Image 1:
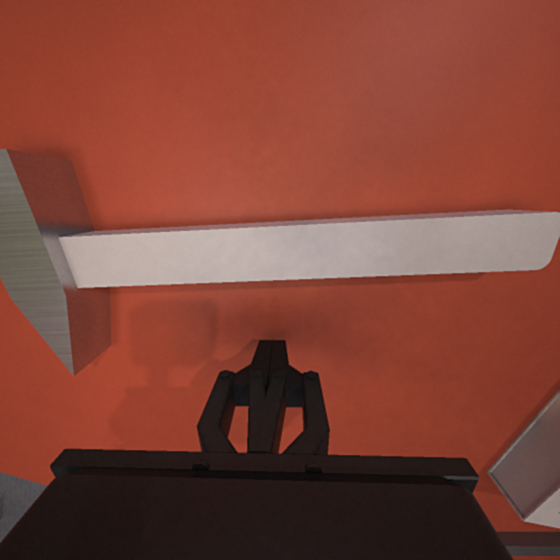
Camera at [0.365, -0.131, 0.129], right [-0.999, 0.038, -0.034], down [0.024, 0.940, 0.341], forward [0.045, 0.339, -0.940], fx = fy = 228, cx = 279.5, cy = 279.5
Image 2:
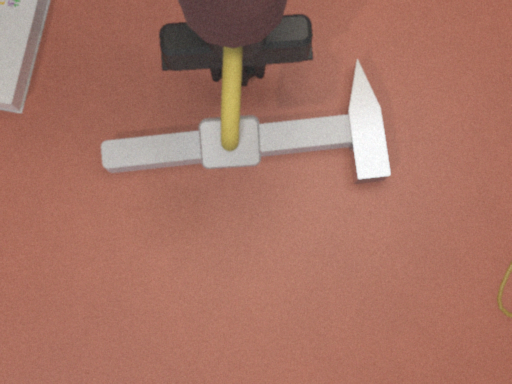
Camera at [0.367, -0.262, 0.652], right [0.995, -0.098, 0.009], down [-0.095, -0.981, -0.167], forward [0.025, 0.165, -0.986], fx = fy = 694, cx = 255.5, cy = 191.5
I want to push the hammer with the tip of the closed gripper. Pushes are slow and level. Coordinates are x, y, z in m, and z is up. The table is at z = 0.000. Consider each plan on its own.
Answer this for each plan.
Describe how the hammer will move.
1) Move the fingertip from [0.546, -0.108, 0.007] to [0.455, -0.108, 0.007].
It slides along with almost no turn.
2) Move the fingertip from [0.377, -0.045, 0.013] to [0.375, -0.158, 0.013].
It slides, and turns counterclockwise by about 35° (seen from above).
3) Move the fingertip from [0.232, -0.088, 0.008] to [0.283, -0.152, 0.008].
It slides, and turns counterclockwise by about 15° (seen from above).
